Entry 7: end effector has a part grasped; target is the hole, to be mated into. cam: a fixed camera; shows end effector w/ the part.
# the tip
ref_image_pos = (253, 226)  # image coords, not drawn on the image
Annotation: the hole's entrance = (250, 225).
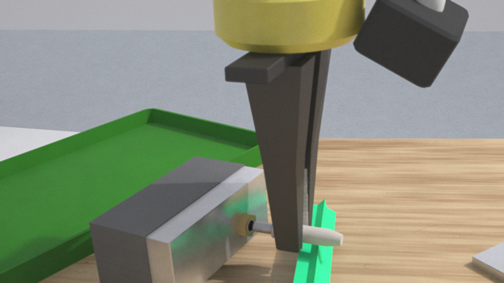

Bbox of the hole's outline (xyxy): [248, 220, 253, 231]
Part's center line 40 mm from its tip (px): (329, 238)
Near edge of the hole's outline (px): (248, 225)
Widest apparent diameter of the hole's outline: 12 px
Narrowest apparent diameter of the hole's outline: 5 px
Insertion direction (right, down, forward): [-0.86, -0.12, 0.49]
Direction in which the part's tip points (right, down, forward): [-0.93, -0.10, 0.36]
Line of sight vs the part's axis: 70°
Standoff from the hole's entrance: 1.5 mm
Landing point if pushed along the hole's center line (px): (250, 225)
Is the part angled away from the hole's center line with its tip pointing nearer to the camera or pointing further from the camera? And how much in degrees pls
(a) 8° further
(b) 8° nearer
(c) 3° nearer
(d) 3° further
b
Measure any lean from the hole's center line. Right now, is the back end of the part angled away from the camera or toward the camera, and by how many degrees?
Away from the camera, 8 degrees
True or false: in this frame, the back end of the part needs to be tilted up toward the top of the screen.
False
